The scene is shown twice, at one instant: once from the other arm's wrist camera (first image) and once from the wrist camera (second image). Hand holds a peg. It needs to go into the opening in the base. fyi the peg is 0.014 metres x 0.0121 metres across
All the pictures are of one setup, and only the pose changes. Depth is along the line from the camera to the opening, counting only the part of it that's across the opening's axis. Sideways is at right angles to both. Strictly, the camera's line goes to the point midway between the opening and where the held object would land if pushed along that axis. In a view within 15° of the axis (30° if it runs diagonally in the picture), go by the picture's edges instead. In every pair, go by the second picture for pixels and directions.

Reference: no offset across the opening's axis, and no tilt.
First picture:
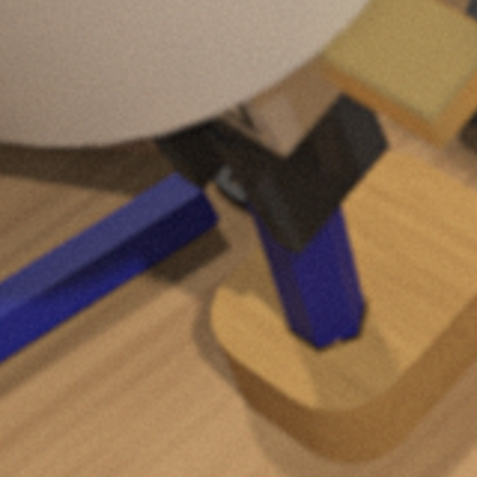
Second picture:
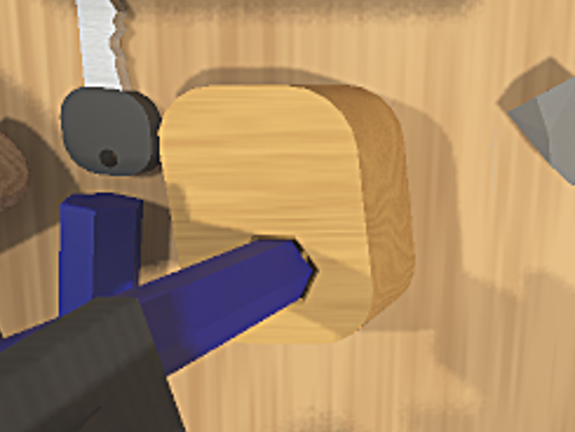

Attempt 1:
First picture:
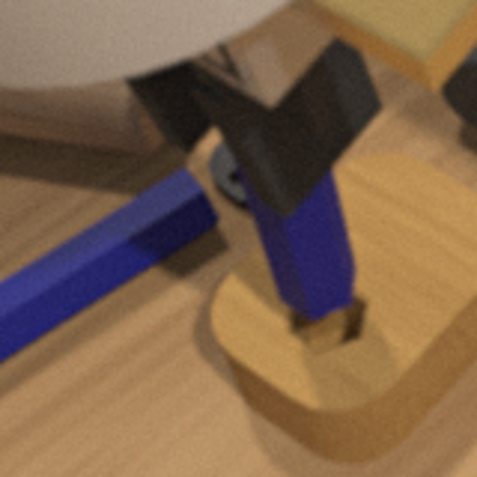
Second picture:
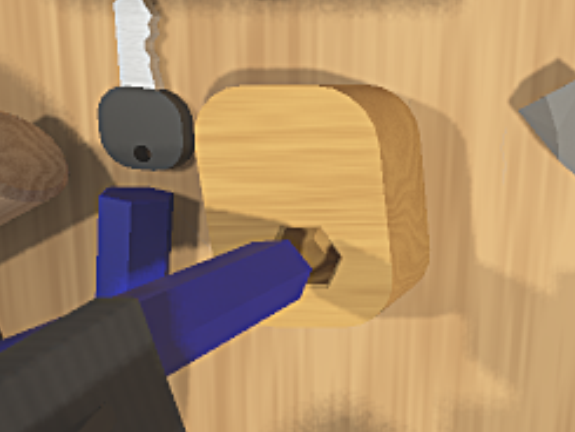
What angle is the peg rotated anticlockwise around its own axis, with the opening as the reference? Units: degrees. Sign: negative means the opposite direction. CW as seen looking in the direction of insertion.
4.0
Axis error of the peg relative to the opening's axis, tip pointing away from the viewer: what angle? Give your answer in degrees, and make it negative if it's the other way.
0.0
